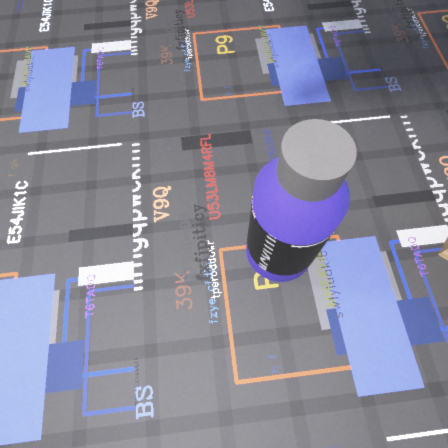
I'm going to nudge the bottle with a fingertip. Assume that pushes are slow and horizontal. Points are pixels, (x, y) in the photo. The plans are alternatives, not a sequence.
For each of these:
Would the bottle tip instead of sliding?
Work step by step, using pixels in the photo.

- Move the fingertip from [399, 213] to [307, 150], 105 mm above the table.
Center of mass: [291, 218]
The push is 105 mm up, and the edge of the base is 22 mm past the center of mass.
Tipping takes table friction over about 0.2, and most tables have more.
Answer: Yes.

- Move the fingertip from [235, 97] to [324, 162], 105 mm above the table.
Center of mass: [291, 218]
The push is 105 mm up, and the edge of the base is 22 mm past the center of mass.
Tipping takes table friction over about 0.2, and most tables have more.
Answer: Yes.

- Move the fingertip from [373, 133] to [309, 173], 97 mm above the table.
Center of mass: [291, 218]
The push is 97 mm up, and the edge of the base is 22 mm past the center of mass.
Tipping takes table friction over about 0.2, and most tables have more.
Answer: Yes.

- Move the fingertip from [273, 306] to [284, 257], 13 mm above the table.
Center of mass: [291, 218]
The push is 13 mm up, and the edge of the base is 22 mm past the center of mass.
Tipping takes table friction over about 1.7, and most tables have less.
Answer: No.

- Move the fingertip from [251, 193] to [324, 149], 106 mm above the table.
Center of mass: [291, 218]
The push is 106 mm up, and the edge of the base is 22 mm past the center of mass.
Tipping takes table friction over about 0.2, and most tables have more.
Answer: Yes.
